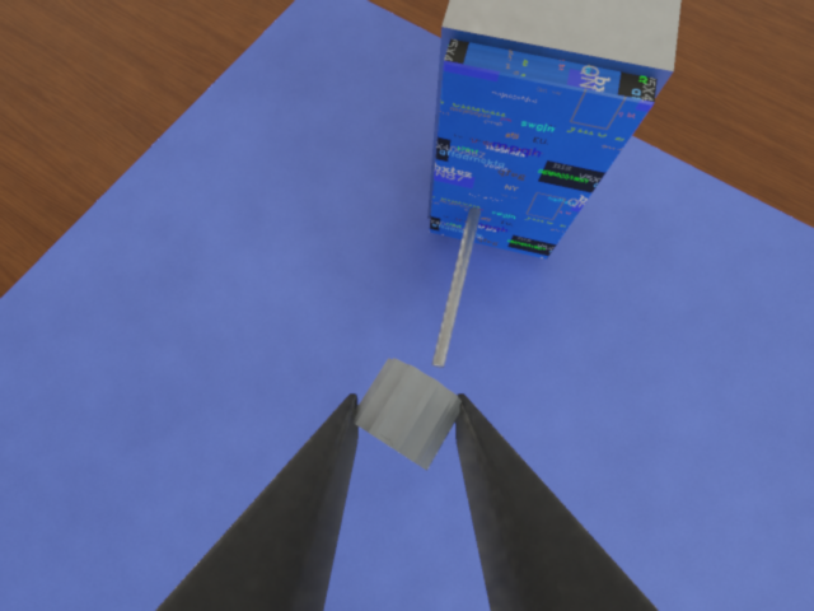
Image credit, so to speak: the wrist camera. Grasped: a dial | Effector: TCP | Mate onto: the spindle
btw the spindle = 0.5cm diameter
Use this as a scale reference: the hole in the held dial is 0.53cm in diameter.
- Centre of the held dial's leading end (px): [425, 382]
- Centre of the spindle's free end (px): [437, 366]
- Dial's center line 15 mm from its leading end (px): [400, 424]
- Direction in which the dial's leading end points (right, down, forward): [0.53, -0.81, 0.26]
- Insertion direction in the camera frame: [0.25, -0.92, 0.30]
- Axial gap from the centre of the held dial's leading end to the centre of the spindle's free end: 1.16 cm
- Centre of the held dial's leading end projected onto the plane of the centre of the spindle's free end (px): [434, 346]
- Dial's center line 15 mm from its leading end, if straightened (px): [413, 430]

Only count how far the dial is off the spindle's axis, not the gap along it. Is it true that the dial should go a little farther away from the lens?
Yes

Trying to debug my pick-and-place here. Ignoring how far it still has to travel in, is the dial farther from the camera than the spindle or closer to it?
Closer

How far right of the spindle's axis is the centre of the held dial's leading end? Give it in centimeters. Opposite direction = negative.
-0.26

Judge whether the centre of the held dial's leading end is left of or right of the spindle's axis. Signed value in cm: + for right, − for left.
-0.26

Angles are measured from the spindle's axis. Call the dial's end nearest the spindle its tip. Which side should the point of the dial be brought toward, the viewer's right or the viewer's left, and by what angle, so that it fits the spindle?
The viewer's left, 17°
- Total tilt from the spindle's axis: 17 degrees
